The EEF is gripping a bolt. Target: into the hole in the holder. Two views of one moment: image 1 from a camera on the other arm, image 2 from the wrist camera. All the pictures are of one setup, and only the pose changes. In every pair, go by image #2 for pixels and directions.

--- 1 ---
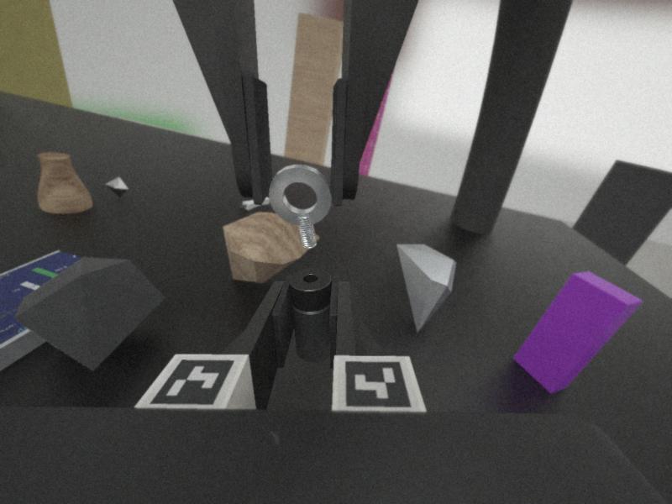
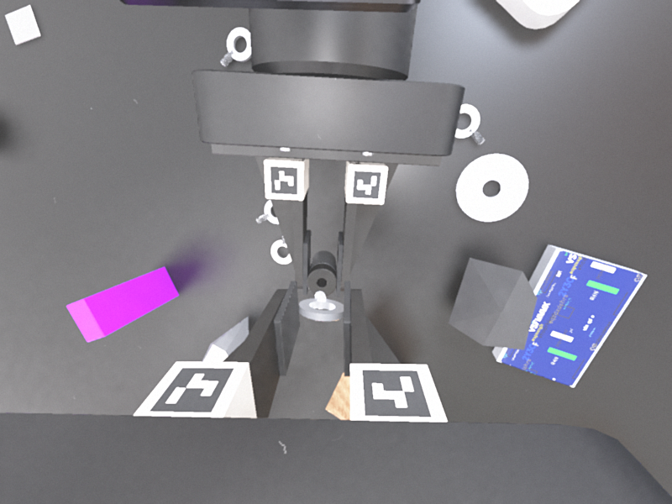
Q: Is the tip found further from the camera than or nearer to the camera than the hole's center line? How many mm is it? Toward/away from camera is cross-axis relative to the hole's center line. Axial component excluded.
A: 1.5 mm further

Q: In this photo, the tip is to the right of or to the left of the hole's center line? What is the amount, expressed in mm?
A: 0.2 mm left
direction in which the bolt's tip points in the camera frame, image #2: [-0.10, -0.17, 0.98]

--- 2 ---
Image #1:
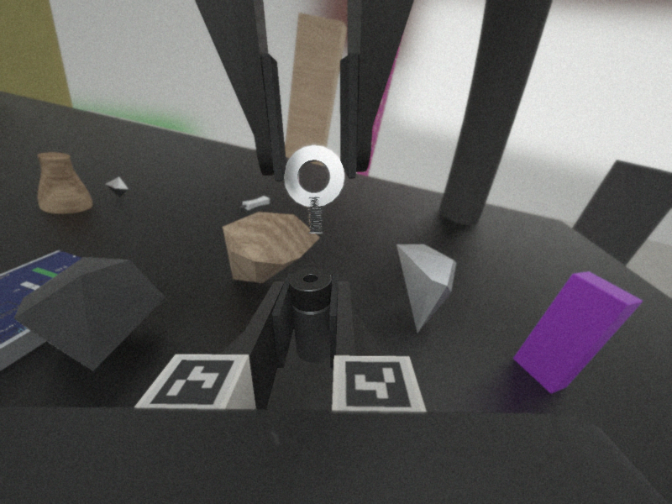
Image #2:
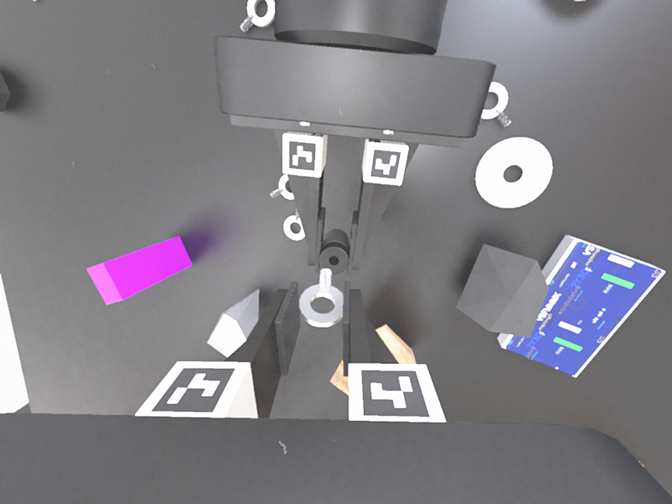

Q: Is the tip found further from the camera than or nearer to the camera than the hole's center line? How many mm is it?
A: 1.6 mm nearer

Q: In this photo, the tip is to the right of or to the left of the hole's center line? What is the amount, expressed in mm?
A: 3.0 mm left
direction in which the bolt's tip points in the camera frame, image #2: [0.07, -0.72, 0.69]

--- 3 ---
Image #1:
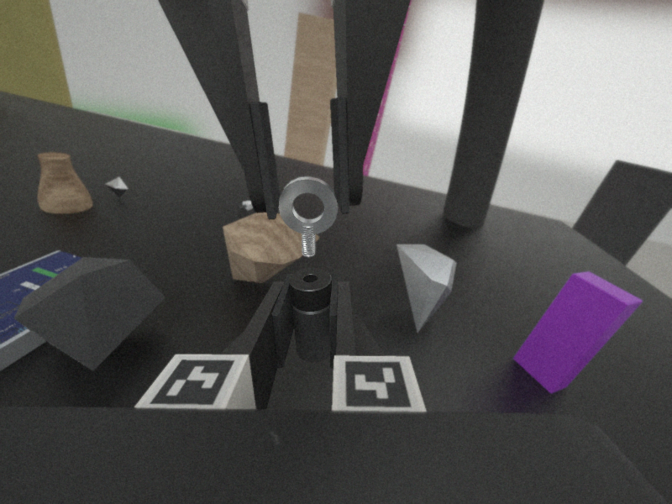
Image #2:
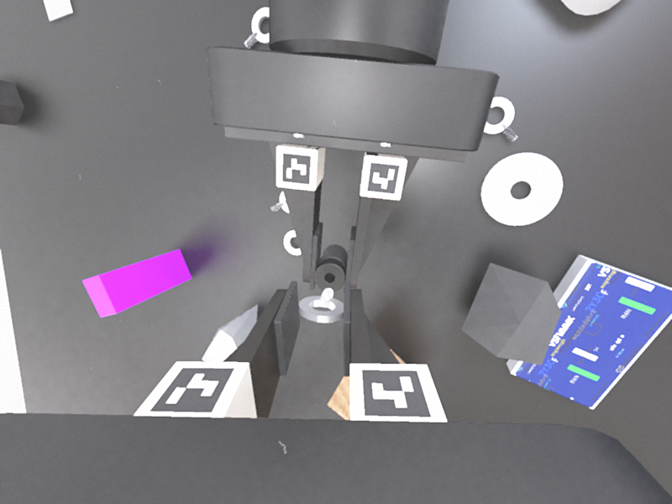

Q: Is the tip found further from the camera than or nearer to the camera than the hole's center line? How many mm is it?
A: 4.0 mm further

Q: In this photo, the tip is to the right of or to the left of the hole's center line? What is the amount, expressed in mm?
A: 1.1 mm right
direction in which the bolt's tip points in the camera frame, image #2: [0.13, -0.24, 0.96]

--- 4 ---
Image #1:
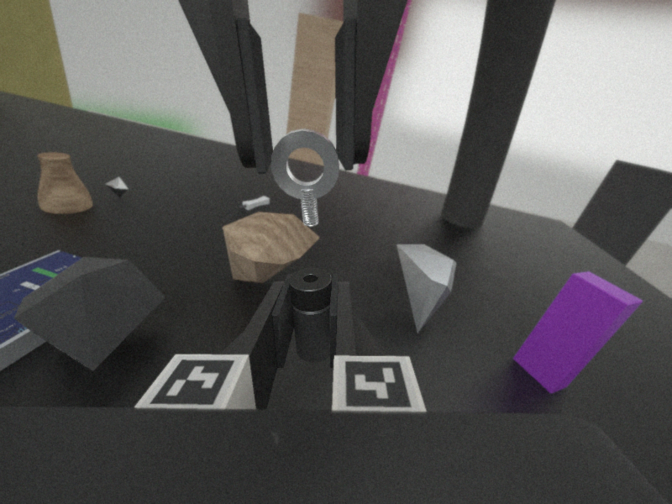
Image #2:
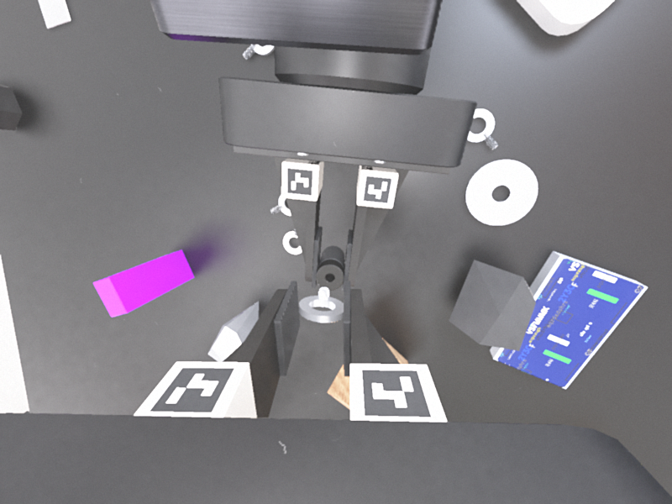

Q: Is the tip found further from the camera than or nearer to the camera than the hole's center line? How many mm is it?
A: 2.5 mm nearer

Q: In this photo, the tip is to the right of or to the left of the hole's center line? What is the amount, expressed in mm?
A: 1.8 mm left
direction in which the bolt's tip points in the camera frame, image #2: [0.01, -0.27, 0.96]

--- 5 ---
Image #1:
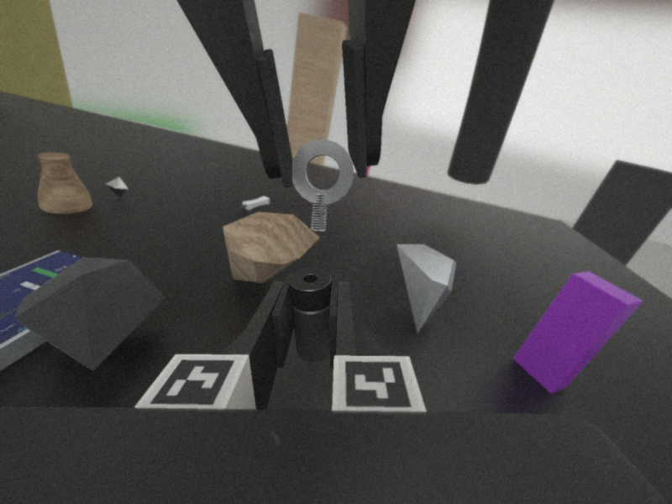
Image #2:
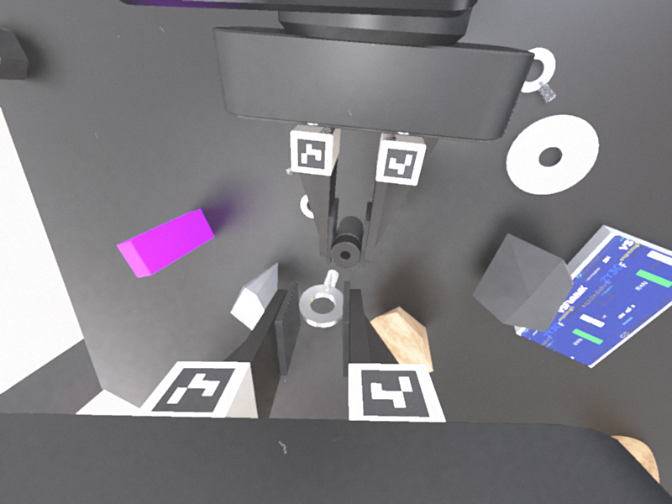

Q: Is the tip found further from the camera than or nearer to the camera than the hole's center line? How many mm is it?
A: 0.7 mm nearer

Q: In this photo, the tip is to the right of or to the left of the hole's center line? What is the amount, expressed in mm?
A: 3.8 mm left
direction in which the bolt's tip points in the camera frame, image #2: [0.25, -0.69, 0.68]

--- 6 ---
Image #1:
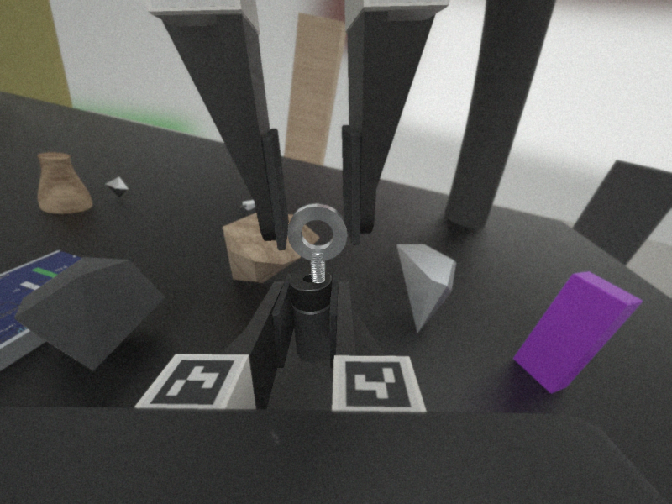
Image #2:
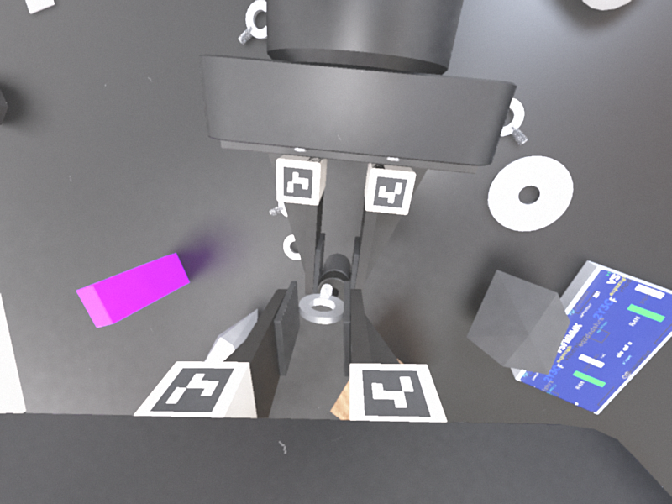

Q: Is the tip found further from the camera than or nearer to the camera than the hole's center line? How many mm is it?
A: 2.0 mm nearer

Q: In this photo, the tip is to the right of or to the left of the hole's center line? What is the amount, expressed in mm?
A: 3.2 mm left
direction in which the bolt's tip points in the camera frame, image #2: [0.09, -0.34, 0.94]
